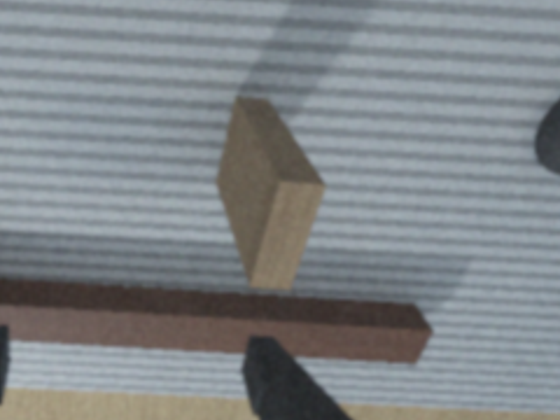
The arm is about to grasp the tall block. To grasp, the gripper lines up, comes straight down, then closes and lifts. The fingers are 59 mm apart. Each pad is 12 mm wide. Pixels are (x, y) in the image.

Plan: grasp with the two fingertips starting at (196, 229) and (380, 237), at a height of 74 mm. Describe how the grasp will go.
It's held firmly, and lifts cleanly.
